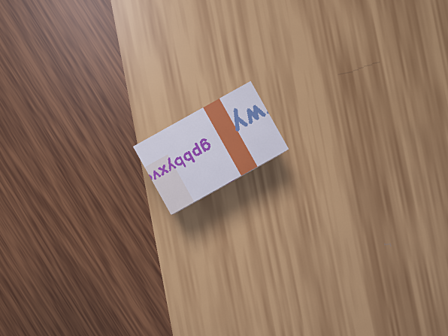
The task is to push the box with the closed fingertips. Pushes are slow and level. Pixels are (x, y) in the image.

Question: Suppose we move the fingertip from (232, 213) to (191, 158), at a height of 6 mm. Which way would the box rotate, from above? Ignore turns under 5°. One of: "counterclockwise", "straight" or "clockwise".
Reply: clockwise
